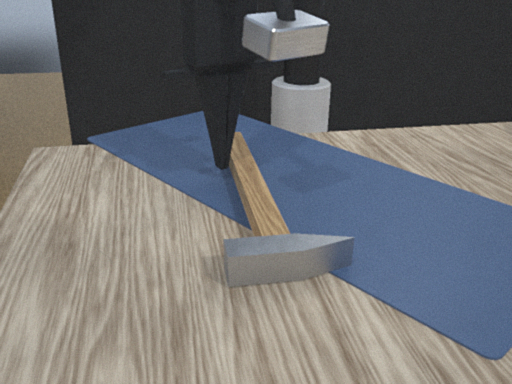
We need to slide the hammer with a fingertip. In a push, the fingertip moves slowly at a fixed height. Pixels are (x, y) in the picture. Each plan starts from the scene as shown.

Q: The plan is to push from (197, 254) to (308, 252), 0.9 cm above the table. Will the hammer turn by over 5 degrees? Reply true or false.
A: true

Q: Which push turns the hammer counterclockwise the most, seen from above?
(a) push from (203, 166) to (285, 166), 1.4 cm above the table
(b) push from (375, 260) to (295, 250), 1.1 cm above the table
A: (b)

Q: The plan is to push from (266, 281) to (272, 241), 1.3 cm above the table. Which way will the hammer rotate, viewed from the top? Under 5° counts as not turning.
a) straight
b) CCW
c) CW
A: a

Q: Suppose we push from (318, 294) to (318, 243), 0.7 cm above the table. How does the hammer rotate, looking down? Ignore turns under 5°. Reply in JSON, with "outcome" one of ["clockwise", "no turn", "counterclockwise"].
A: {"outcome": "counterclockwise"}

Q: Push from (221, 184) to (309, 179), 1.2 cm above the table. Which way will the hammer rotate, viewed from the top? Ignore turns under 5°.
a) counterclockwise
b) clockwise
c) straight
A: b

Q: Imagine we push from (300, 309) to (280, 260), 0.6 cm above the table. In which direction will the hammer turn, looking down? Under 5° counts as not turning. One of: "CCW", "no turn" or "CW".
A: no turn

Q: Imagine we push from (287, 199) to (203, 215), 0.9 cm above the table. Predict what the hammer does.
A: It slides, and turns counterclockwise by about 40° (seen from above).

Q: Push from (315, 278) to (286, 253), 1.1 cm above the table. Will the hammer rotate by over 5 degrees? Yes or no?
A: No
